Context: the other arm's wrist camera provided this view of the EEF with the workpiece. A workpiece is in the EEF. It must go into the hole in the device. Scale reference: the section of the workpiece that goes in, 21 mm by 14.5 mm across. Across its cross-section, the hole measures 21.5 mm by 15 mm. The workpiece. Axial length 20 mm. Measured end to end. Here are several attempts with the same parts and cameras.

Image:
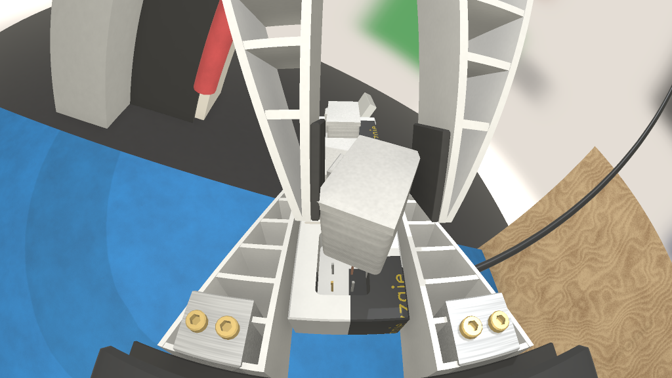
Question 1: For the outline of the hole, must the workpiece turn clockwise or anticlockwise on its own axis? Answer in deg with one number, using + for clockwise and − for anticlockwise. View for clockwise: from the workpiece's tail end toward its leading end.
-25

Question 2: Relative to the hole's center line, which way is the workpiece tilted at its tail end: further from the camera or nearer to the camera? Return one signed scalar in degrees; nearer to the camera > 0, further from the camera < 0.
2
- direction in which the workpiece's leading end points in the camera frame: [0.01, 0.70, 0.71]

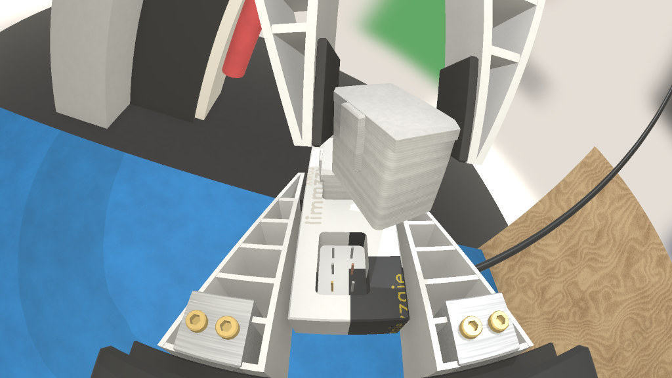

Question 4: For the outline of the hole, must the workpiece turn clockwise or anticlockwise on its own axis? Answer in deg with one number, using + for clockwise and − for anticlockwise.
25

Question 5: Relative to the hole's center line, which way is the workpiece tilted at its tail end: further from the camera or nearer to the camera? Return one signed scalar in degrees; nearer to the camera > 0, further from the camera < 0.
-3
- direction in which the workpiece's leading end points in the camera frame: [-0.03, 0.76, 0.65]

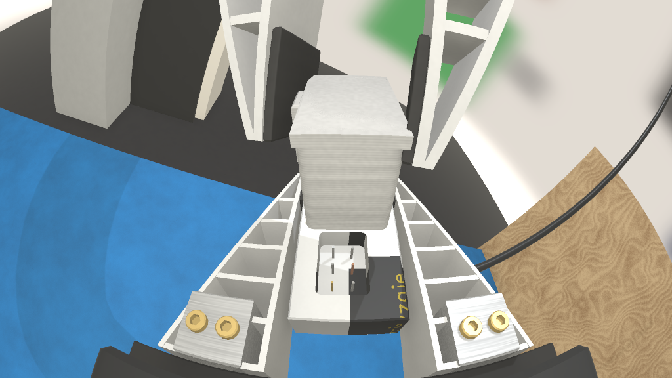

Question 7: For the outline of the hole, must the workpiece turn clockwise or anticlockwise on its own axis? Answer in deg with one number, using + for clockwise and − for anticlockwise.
0

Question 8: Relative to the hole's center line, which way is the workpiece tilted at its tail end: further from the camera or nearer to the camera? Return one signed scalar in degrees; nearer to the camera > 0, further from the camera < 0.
0
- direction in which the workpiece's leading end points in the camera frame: [0.00, 0.72, 0.69]

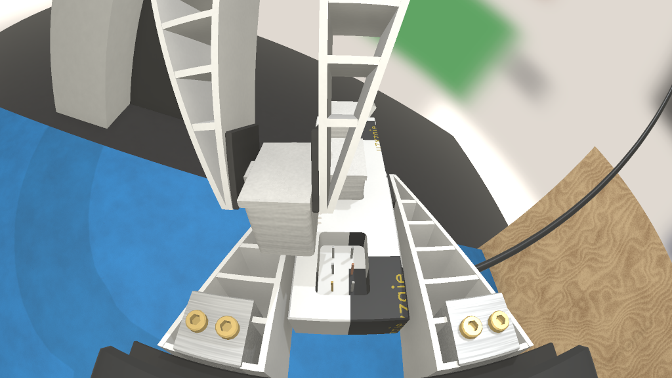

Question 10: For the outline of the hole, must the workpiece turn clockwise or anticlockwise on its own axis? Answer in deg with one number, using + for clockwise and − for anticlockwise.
0

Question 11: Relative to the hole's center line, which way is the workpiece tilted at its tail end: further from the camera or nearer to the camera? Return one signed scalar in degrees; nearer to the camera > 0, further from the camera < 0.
-3
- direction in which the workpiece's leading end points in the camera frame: [-0.01, 0.75, 0.66]

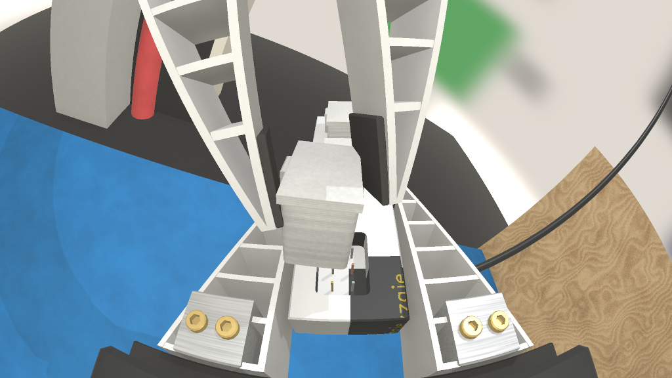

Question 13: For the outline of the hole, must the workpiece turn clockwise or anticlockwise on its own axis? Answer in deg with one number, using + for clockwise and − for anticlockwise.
-2

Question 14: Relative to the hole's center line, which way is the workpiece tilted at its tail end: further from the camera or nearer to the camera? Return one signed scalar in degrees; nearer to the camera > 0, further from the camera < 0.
-9
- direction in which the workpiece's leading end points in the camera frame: [-0.11, 0.81, 0.57]

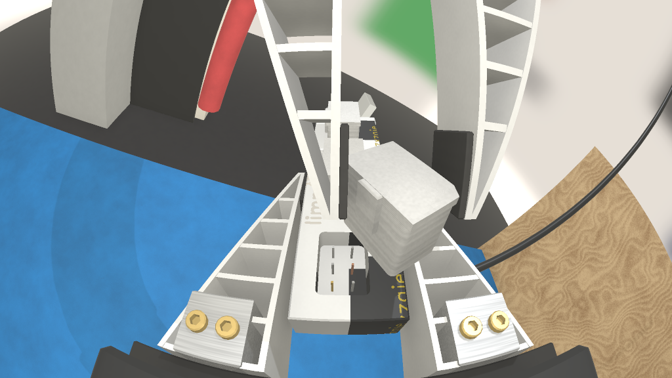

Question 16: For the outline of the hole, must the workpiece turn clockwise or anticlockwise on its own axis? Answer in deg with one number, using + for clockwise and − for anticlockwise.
32

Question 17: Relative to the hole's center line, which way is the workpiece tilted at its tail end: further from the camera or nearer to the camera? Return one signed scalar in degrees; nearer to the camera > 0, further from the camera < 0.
-3
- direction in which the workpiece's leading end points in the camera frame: [-0.01, 0.76, 0.65]

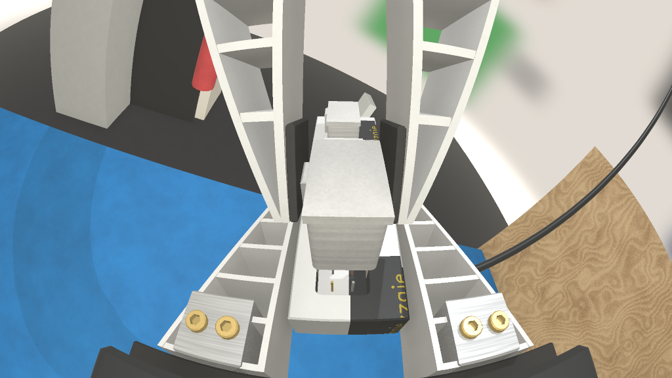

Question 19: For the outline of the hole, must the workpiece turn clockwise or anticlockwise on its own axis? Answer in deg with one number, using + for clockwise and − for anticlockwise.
0

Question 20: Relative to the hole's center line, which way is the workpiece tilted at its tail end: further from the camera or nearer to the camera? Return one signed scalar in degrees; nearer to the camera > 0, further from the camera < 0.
0
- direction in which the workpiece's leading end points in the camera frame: [-0.01, 0.72, 0.69]
